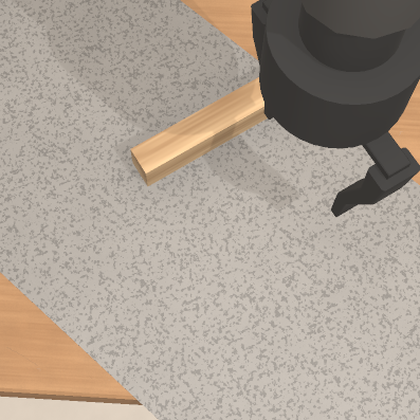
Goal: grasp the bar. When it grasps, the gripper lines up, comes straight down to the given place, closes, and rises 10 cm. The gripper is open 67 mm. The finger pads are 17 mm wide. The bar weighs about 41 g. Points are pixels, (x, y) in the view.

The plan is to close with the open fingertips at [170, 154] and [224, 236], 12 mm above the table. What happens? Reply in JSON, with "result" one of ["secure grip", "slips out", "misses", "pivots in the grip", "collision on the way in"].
{"result": "collision on the way in"}
